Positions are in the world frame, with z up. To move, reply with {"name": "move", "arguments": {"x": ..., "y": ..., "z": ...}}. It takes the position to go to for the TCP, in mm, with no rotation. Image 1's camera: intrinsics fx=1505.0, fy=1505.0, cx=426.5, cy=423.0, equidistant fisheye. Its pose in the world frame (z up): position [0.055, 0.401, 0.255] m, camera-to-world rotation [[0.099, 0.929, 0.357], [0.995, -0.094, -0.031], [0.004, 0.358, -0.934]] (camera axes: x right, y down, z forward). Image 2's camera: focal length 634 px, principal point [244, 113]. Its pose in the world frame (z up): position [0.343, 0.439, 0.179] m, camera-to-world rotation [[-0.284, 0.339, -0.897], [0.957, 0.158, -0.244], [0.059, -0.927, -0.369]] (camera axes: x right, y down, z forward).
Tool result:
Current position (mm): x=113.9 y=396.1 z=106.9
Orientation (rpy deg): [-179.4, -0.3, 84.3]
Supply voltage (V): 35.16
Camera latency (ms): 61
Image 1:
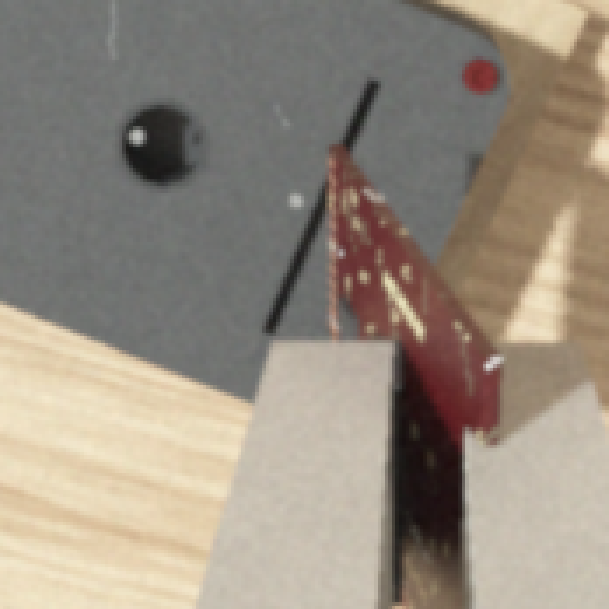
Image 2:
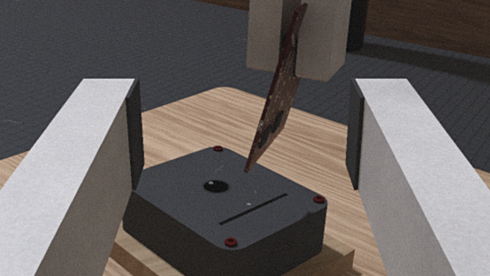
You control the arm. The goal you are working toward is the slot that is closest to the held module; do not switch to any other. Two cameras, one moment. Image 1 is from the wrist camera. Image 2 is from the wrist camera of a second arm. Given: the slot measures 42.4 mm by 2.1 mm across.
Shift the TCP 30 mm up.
{"name": "move", "arguments": {"x": 113.9, "y": 396.1, "z": 136.9}}
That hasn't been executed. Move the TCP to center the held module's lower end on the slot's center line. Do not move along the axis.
{"name": "move", "arguments": {"x": 108.8, "y": 392.5, "z": 106.9}}
